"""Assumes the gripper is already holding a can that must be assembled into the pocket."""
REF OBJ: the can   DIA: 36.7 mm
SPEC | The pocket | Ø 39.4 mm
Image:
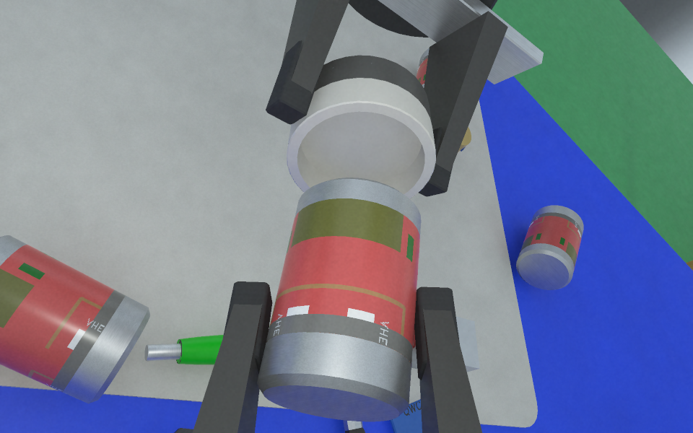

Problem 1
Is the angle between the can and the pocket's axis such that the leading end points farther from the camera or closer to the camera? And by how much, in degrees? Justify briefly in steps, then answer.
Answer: If it were straight, the can would be seen about 48° from end-on
It's seen about 57° from end-on
Its tail end leans 57 - 48 = 9° farther from the camera, so its leading end points closer to the camera
So: 9° closer
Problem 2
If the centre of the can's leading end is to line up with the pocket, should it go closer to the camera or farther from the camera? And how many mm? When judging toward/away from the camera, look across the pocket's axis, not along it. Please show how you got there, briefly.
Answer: Leading end at [359, 211], pocket at [360, 163]
Gap along the axis ≈ 14.6 mm
Pushed straight in, it lands at [359, 176]
Its miss has a component of 13.2 px farther from the camera
Scale that way ≈ 2.33 px/mm
Offset = 13.2 / 2.33 = 5.7 mm
So: 5.7 mm closer
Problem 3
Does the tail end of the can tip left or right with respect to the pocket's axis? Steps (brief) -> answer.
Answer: Leading end at [359, 211]
50 mm back along its center line: [334, 380]
If it were straight, that would be at [357, 371]
The difference has a component of 23.8 px left
At about 4.2 px/mm, that's 23.8 / 4.2 = 5.7 mm
Its tail end leans asin(5.7 / 50) = 7° that way, so its leading end points right
So: left
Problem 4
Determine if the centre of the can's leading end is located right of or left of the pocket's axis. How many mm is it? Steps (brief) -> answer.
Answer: Leading end at [359, 211], pocket at [360, 163]
Gap along the axis ≈ 14.6 mm
Pushed straight in, it lands at [359, 176]
Its miss has a component of 0.9 px left
Scale that way ≈ 3.19 px/mm
Offset = 0.9 / 3.19 = 0.3 mm
So: 0.3 mm left
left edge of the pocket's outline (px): [297, 163]
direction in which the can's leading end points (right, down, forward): [0.14, -0.83, 0.54]
